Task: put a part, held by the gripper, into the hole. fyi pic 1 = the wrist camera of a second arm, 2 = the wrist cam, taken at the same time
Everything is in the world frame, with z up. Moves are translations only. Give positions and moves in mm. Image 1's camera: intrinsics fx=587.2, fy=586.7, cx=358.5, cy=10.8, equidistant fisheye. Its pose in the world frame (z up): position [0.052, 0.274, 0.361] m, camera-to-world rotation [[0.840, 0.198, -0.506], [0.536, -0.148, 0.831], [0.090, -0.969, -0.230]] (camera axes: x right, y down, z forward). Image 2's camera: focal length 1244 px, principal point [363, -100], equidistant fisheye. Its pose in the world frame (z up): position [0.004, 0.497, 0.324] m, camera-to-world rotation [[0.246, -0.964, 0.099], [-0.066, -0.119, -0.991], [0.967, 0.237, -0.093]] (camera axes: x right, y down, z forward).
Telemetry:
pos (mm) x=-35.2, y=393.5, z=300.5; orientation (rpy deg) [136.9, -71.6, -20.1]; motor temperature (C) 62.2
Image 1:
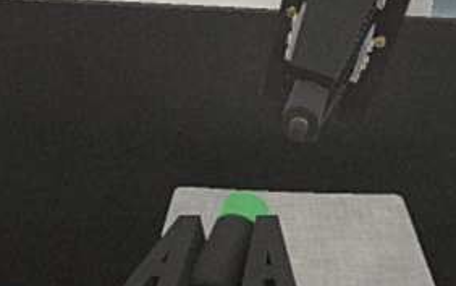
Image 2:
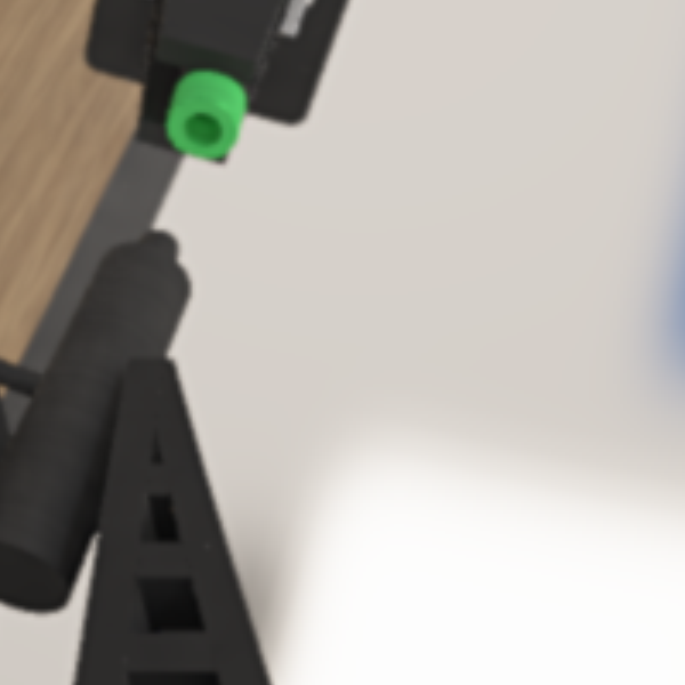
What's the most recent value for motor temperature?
62.2 C

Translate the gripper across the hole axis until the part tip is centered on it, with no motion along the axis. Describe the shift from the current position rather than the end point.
x=-3.5, y=-2.0, z=1.1
